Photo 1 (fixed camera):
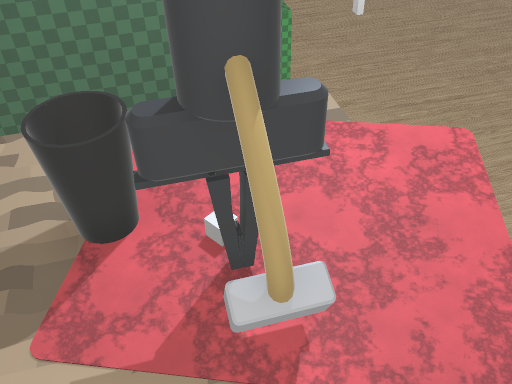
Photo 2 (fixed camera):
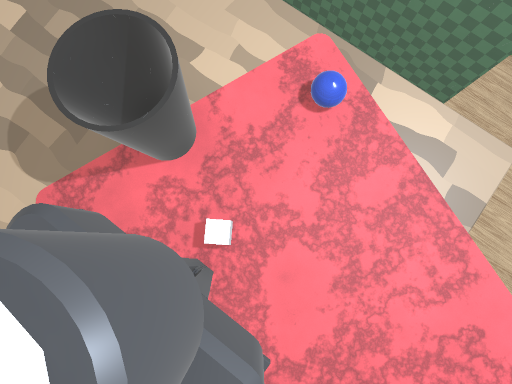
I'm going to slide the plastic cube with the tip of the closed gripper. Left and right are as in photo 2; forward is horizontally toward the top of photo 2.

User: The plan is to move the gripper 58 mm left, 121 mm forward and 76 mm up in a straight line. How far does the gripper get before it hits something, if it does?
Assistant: About 94 mm
